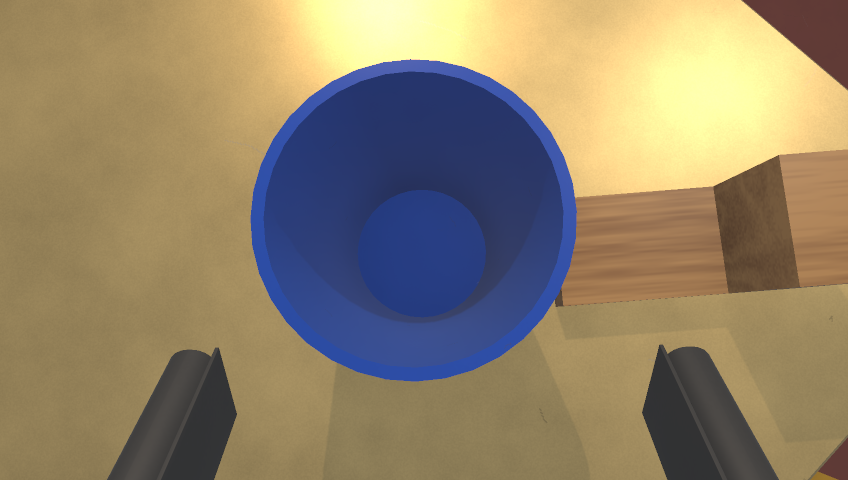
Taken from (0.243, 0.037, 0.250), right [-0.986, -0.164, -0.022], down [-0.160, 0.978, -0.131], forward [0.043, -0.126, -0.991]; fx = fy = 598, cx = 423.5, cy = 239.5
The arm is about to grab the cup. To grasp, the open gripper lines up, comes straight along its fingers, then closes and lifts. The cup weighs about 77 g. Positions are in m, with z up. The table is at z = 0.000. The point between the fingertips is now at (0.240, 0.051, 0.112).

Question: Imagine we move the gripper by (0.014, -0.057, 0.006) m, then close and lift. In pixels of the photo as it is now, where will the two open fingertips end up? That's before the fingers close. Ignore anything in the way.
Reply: (212, 125) and (627, 119)

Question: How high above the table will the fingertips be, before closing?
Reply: 0.118 m

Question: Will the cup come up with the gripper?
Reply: No
